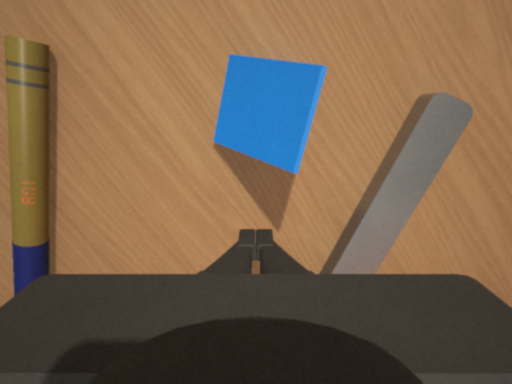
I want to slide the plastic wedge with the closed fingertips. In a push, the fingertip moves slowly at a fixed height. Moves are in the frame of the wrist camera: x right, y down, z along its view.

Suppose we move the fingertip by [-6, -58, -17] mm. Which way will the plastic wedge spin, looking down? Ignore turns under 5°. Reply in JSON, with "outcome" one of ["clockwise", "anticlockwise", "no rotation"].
{"outcome": "clockwise"}

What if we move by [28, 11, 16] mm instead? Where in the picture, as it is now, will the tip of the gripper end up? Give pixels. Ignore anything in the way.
[303, 250]

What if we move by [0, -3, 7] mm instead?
[255, 228]
